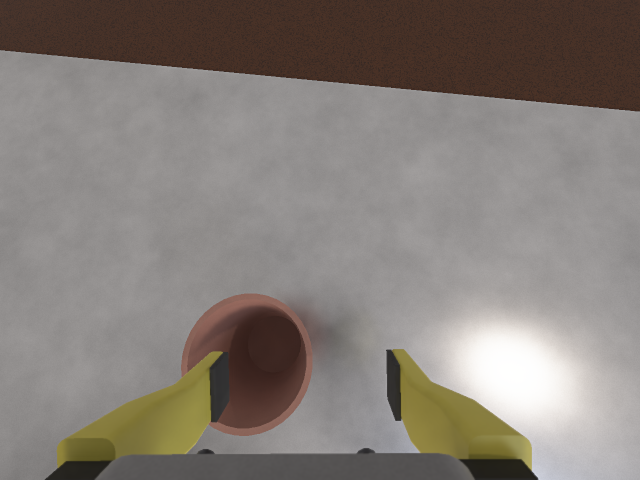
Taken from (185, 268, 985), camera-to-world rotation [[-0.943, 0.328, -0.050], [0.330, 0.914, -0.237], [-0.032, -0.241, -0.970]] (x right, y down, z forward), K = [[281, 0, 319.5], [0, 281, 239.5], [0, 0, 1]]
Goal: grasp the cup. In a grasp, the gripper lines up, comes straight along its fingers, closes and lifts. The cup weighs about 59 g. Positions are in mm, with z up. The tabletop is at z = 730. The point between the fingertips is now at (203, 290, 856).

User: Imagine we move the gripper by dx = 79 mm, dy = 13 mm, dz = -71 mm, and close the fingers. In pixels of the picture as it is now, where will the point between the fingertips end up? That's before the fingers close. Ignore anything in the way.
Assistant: (205, 413)

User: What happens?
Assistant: A finger hits the cup on the way in.

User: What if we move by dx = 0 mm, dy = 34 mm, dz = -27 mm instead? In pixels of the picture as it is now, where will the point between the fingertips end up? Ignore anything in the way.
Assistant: (334, 434)

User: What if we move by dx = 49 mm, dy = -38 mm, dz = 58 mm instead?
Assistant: (54, 337)

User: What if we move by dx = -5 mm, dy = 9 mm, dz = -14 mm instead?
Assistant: (326, 384)

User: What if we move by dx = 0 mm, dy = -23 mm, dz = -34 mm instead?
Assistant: (298, 319)

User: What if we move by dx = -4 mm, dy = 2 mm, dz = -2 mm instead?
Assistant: (317, 376)

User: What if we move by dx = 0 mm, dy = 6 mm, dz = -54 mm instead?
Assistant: (317, 365)

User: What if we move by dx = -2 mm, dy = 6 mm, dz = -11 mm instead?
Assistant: (317, 381)

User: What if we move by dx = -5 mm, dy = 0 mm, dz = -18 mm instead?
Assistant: (319, 363)
